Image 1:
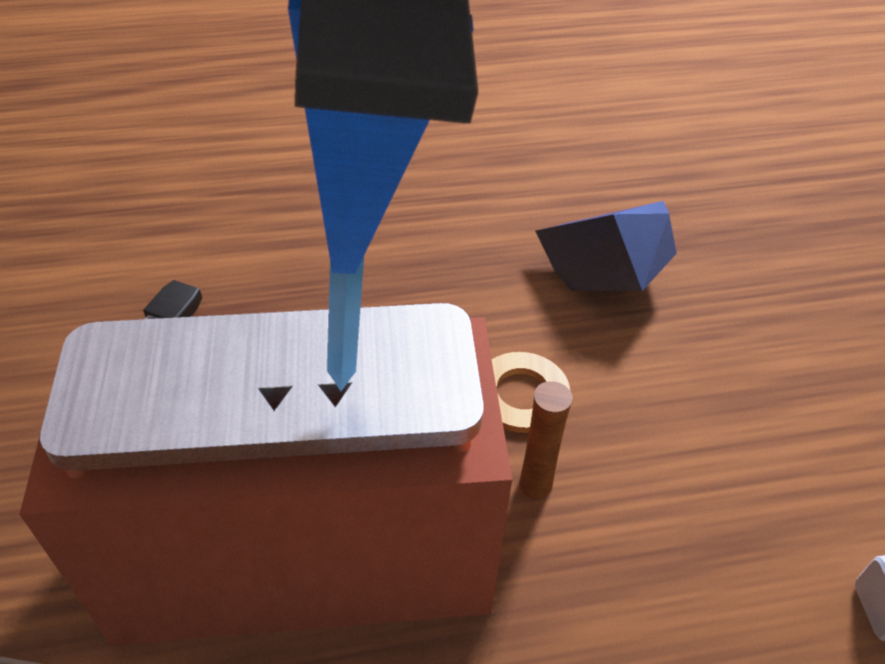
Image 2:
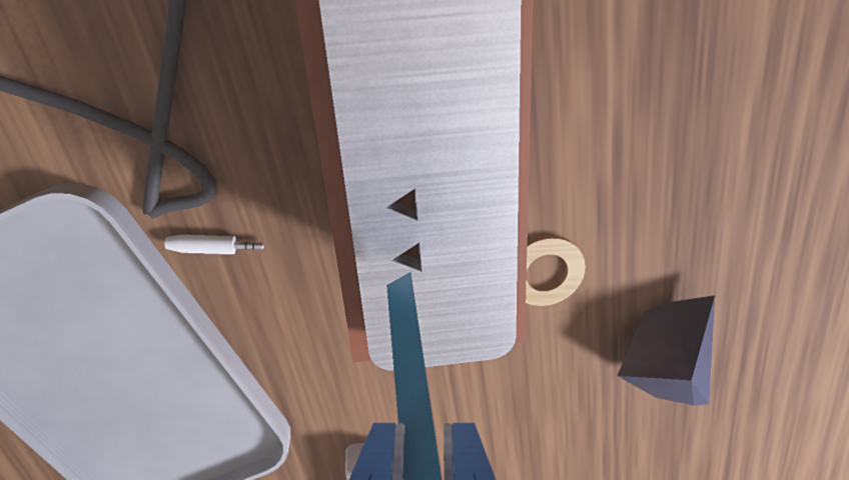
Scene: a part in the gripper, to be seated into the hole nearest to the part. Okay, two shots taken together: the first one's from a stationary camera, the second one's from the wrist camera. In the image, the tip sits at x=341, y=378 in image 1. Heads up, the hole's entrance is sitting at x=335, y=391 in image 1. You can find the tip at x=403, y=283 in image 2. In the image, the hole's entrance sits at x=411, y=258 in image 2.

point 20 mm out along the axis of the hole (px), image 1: x=329, y=345
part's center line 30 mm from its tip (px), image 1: x=345, y=301
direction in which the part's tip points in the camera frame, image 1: [-0.12, 0.67, 0.74]
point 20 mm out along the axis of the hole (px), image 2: x=416, y=295
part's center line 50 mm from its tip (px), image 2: x=421, y=433
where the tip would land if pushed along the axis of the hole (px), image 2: x=401, y=266
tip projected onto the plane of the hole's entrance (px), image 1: x=343, y=399

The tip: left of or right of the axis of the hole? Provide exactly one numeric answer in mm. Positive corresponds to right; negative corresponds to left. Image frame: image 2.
-3.2

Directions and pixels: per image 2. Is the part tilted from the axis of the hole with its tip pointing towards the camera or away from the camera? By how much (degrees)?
towards, 6°

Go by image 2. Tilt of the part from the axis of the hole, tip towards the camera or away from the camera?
towards

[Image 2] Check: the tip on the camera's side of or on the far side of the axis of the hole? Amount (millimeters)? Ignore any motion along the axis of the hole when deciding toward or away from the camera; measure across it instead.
far side, 2.2 mm

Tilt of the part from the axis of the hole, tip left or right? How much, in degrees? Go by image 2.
0°

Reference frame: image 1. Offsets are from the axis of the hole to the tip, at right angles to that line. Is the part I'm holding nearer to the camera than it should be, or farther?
It's nearer than it should be.
